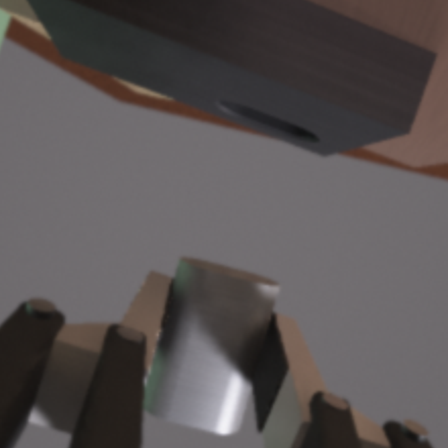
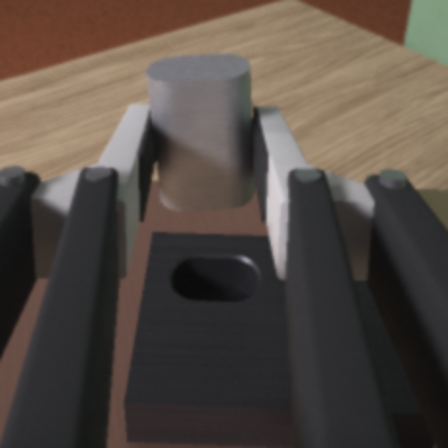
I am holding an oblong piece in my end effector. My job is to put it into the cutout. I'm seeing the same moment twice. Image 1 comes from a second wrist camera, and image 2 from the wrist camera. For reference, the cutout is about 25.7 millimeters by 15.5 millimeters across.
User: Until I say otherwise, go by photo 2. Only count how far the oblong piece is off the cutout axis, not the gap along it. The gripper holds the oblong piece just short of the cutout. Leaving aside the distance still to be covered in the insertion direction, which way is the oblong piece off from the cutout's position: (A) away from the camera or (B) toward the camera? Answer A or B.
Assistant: B
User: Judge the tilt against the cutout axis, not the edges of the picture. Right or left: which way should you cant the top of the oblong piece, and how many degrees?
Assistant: Right, 4 degrees
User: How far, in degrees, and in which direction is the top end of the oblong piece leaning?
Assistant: 4° to the left
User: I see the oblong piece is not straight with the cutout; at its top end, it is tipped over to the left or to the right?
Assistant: It is tipped to the left.
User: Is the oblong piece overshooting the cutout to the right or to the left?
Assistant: left
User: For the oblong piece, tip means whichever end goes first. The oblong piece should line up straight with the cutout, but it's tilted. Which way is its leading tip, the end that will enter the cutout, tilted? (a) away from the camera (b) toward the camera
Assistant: b
